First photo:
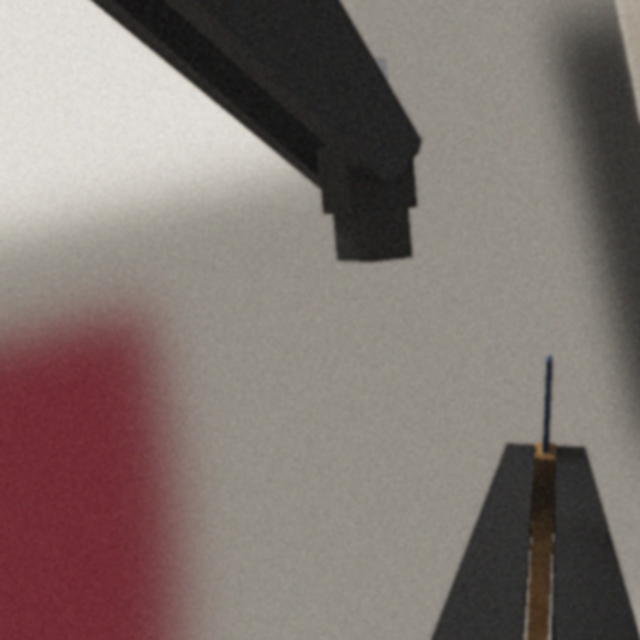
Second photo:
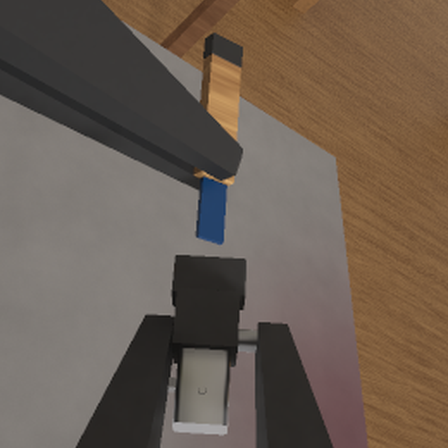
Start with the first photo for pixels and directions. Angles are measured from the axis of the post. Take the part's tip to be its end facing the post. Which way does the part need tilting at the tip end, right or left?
Left
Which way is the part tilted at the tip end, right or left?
Right
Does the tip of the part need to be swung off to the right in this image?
No.
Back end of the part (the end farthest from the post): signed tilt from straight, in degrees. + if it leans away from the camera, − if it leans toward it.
-4°
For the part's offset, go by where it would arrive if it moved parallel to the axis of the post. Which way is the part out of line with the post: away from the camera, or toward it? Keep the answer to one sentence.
It is out of line toward the camera.
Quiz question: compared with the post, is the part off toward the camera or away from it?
Toward it
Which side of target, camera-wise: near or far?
Near.
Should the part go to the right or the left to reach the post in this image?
The right
